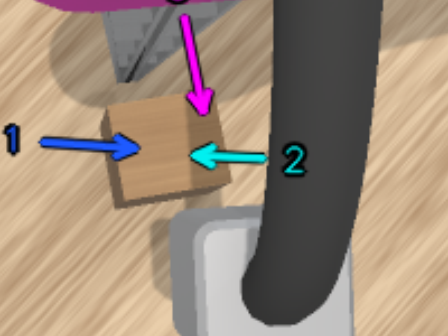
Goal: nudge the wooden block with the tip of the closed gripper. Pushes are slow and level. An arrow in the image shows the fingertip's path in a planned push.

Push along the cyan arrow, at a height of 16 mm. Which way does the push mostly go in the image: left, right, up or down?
left

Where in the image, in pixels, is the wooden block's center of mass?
(161, 152)

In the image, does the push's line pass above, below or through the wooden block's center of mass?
Through it

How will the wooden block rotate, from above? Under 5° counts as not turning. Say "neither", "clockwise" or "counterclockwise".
neither
